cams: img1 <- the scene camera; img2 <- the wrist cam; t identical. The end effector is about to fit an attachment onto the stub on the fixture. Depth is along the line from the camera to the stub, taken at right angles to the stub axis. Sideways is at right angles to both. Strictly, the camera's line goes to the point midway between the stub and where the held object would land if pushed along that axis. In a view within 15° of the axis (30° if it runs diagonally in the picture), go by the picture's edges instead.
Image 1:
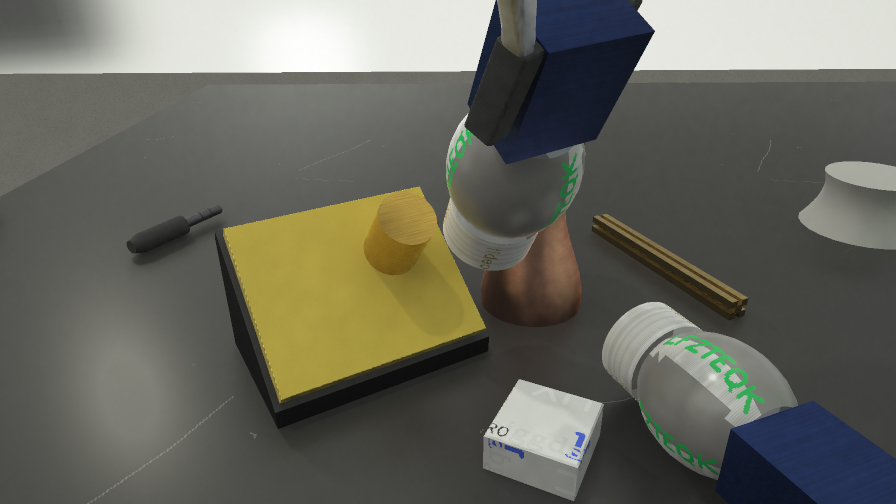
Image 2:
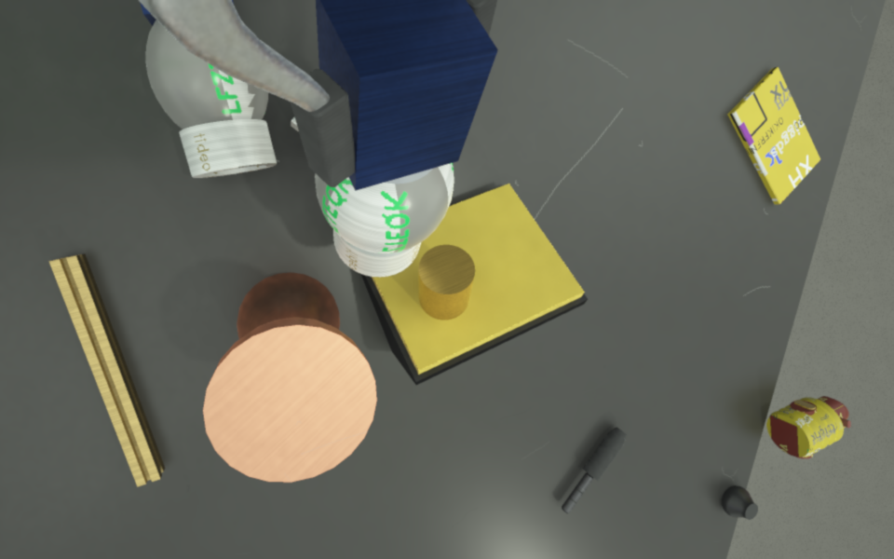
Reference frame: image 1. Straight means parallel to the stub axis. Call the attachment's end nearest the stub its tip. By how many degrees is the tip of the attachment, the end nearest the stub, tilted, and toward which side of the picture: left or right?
9° to the right
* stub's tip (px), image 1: (407, 217)
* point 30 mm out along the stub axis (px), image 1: (429, 176)
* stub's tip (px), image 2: (447, 268)
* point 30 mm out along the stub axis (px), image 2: (451, 230)
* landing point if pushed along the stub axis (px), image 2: (379, 252)
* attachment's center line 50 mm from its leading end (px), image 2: (388, 164)
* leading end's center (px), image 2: (377, 238)
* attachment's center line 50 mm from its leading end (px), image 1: (522, 145)
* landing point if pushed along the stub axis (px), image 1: (476, 246)
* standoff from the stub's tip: 12.0 mm
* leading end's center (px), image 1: (487, 232)
